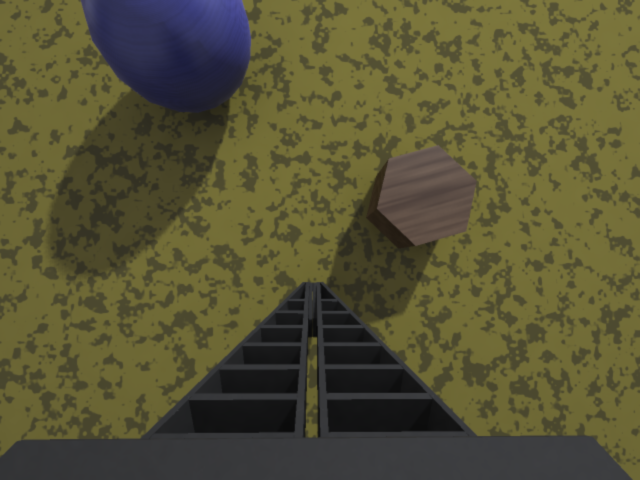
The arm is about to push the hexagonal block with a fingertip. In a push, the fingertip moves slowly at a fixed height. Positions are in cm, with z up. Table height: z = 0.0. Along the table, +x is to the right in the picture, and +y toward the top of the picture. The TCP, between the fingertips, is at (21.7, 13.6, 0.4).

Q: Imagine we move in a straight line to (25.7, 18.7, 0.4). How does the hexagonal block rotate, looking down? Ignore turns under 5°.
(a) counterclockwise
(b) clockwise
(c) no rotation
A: b

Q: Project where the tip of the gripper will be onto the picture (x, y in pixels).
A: (385, 196)
